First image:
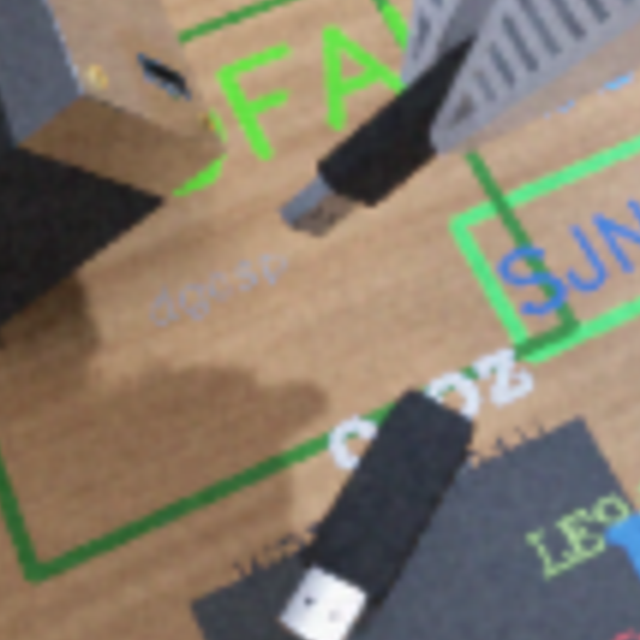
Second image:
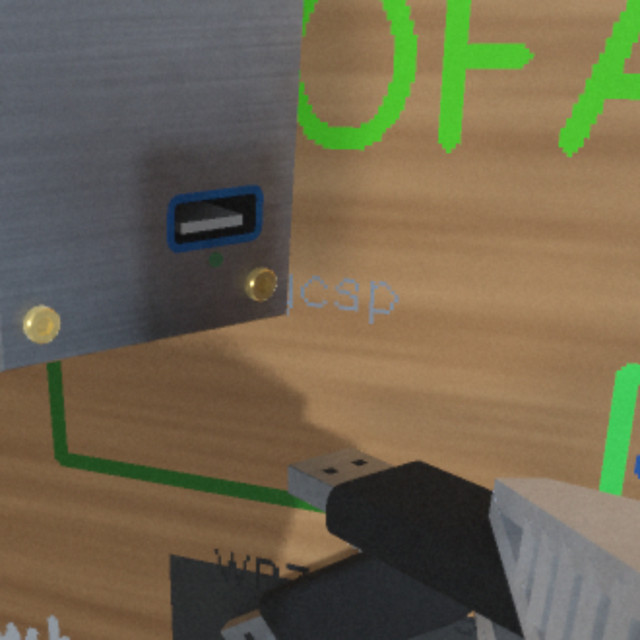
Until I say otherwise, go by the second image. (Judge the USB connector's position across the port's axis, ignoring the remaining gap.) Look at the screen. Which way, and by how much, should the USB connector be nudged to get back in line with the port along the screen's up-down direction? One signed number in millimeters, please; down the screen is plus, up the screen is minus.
-25 mm

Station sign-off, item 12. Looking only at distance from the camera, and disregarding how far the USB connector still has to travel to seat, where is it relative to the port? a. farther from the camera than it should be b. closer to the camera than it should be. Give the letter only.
a

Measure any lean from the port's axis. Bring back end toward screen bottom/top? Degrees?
Toward screen bottom, 4°

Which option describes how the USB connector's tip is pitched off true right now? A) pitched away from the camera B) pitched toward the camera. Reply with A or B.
A

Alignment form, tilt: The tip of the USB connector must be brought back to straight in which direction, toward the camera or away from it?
The tip must be brought back 2° toward the camera.

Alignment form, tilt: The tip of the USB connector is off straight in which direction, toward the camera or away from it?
The tip is off straight by 2° away from the camera.
